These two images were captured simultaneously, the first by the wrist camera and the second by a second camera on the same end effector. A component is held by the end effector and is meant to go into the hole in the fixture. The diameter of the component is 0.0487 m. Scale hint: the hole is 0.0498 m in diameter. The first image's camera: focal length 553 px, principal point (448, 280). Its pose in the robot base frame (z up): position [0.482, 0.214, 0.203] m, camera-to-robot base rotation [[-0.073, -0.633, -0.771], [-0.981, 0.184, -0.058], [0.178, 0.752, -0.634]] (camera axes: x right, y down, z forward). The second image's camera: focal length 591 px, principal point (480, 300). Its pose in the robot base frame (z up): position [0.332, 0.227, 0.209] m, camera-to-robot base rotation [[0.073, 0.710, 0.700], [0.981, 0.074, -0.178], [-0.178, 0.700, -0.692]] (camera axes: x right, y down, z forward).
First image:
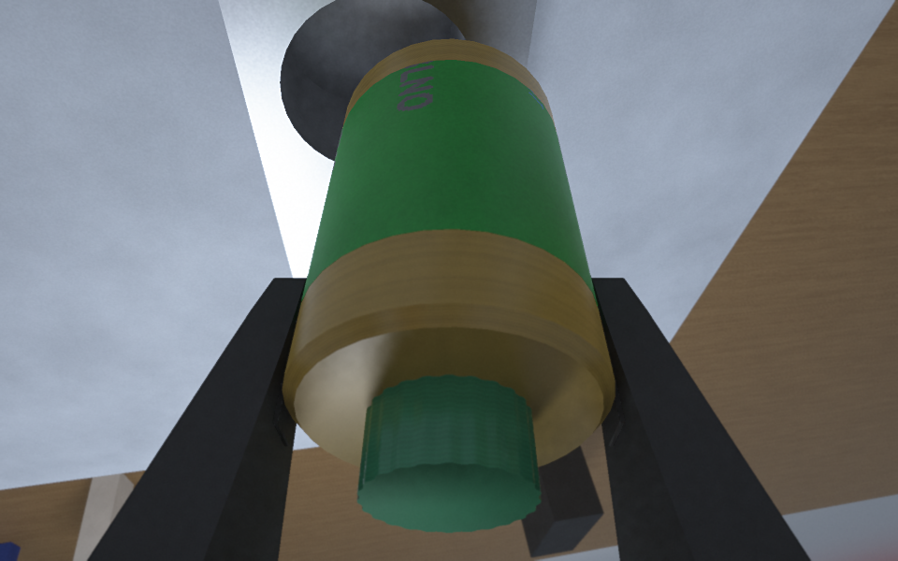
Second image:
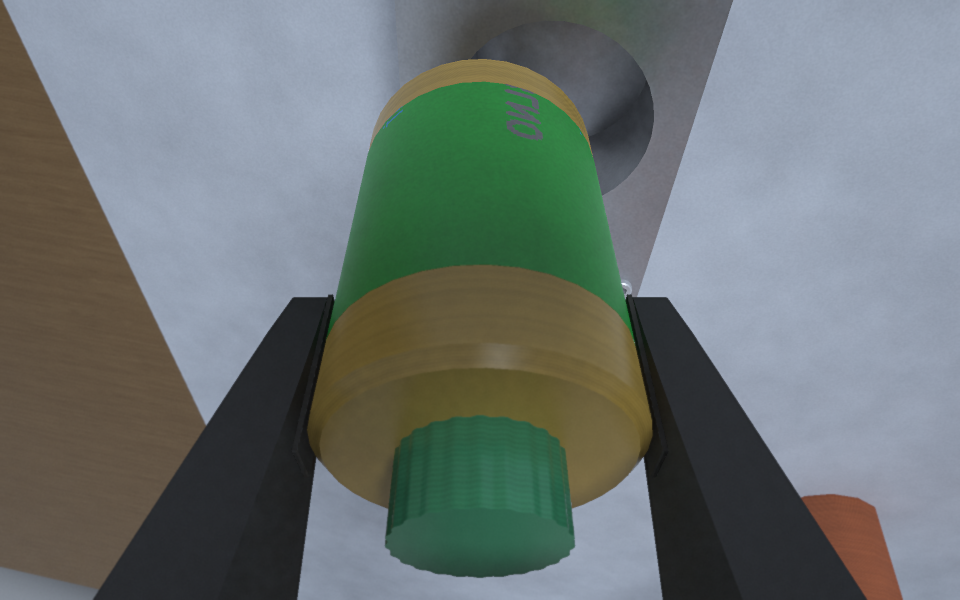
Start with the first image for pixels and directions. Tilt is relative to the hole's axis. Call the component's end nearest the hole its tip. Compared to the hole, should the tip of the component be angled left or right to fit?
Left.
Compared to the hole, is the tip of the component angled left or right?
Right.
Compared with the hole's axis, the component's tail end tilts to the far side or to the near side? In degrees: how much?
near side, 4°
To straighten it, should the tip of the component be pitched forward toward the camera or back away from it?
The tip should be pitched forward toward the camera.
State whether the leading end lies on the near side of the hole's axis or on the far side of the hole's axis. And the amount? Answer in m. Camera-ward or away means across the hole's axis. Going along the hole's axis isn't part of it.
far side, 0.0033 m
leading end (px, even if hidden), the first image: (448, 137)
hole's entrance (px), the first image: (381, 92)
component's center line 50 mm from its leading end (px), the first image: (448, 297)
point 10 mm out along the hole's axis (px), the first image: (385, 114)
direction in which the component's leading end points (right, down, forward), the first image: [0.00, -0.74, 0.67]
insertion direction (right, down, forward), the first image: [-0.18, -0.75, 0.63]
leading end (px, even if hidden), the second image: (480, 159)
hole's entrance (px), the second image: (549, 124)
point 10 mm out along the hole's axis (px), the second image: (545, 145)
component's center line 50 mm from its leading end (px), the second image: (480, 331)
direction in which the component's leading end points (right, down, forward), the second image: [0.00, -0.74, 0.67]
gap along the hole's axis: 0.0205 m
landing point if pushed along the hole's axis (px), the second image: (494, 115)
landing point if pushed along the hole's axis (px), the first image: (434, 91)
